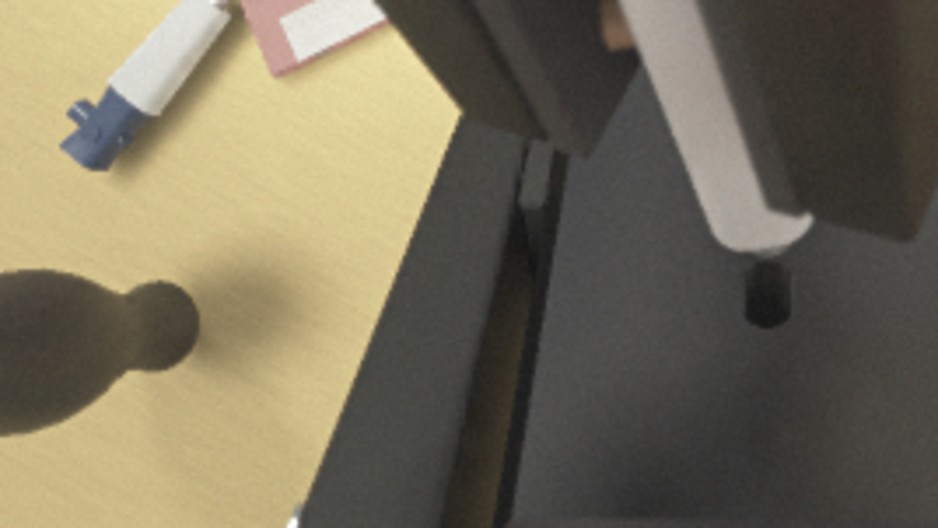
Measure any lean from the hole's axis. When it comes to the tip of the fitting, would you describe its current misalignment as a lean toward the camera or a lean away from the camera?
Away
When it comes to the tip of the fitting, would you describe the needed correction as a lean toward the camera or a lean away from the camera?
Toward
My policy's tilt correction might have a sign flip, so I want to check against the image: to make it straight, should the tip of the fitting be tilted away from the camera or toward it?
The tip should be tilted toward the camera.
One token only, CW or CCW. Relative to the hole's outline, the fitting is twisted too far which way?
CCW
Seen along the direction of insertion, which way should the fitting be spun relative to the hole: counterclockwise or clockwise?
It should be spun clockwise.
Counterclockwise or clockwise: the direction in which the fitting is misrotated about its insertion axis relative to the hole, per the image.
counterclockwise
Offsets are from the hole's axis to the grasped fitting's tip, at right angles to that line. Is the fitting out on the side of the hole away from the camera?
No
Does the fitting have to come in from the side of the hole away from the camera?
No
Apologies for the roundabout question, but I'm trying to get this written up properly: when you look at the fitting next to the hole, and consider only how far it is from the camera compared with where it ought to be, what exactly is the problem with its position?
It's too close to the camera
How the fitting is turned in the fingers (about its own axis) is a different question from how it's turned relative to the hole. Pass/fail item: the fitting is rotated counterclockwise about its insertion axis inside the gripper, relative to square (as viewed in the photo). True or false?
True
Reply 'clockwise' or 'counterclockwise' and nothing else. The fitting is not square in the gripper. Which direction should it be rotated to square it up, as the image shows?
clockwise
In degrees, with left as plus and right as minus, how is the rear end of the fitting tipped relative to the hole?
+7°
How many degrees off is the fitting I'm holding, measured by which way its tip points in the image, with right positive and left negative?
7°
